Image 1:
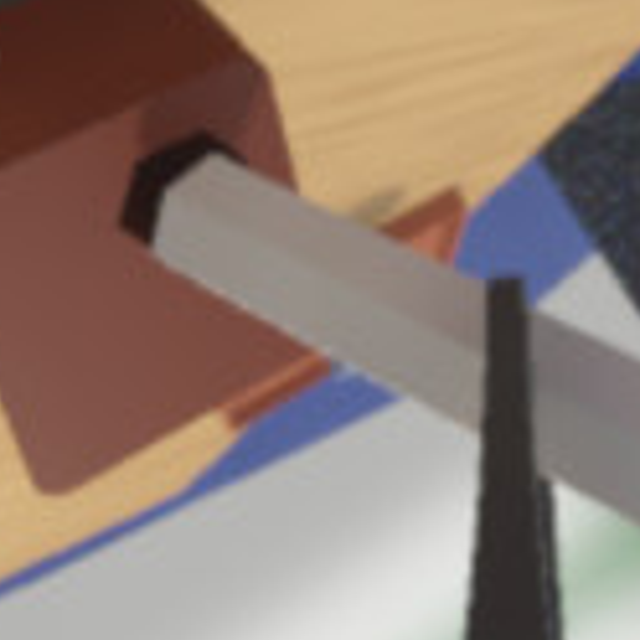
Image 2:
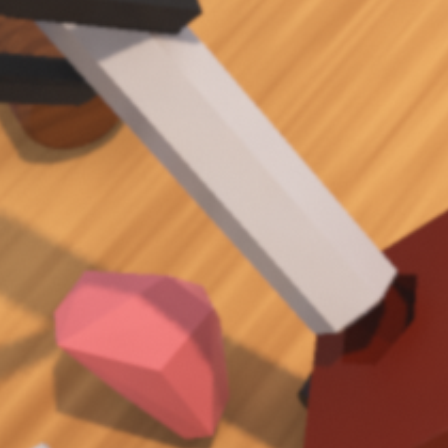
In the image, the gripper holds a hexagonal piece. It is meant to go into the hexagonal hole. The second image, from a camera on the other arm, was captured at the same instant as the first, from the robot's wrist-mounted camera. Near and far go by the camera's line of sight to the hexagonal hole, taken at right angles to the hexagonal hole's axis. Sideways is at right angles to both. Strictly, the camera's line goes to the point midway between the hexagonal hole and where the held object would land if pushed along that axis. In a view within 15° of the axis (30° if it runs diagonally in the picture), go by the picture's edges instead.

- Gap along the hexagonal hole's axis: 5 mm
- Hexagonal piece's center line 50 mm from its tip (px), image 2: x=157, y=75
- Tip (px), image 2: x=357, y=304
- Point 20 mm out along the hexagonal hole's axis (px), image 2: x=289, y=263
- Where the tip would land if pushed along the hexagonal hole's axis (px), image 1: x=184, y=194

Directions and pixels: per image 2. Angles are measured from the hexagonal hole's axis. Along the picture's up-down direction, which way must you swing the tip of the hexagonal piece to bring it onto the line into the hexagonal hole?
Upward
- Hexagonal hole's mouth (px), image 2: x=379, y=318
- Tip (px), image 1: x=197, y=213
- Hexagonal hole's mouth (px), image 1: x=184, y=193

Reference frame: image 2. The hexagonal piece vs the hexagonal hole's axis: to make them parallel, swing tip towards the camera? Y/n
No
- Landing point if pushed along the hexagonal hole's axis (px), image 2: x=380, y=318
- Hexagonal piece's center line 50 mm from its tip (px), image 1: x=484, y=362
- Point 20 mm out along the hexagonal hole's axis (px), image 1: x=239, y=269
